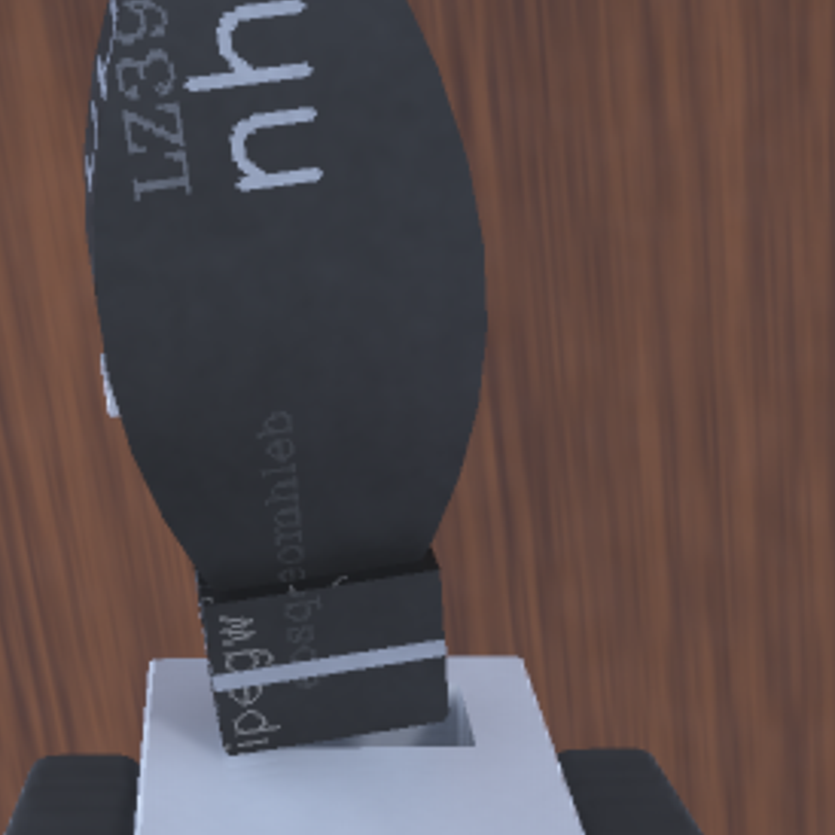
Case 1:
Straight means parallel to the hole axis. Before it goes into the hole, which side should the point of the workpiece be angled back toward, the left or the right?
It should be angled back toward the left.

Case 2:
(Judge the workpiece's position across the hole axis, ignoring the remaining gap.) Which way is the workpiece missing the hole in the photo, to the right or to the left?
It's missing it to the left.

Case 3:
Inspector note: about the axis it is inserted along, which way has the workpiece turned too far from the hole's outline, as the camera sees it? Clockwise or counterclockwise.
counterclockwise

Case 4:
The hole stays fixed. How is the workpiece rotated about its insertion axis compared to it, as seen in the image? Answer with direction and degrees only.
counterclockwise 6 degrees

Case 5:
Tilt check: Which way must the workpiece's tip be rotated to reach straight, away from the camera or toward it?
The tip must be rotated 11° toward the camera.

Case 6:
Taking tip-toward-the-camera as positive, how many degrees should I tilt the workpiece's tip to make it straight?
11 degrees

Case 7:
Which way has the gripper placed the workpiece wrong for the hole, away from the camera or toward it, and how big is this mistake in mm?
Toward the camera, 1.5 mm.

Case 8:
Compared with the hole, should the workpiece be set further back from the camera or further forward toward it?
Further back
